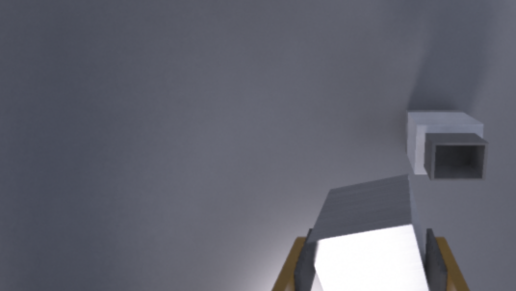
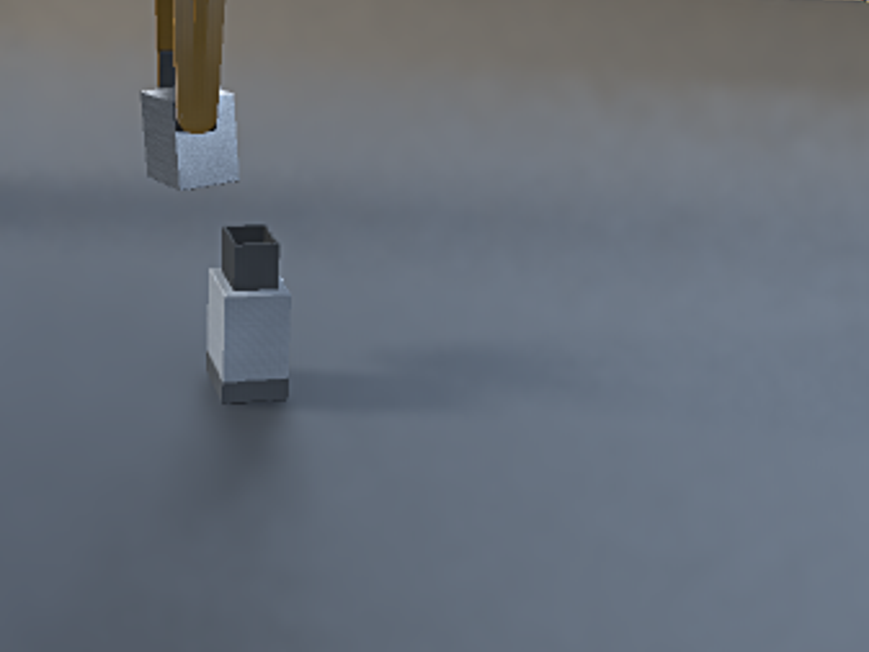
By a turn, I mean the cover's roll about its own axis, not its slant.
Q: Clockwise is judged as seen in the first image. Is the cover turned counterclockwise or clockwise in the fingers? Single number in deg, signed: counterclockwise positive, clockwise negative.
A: 15
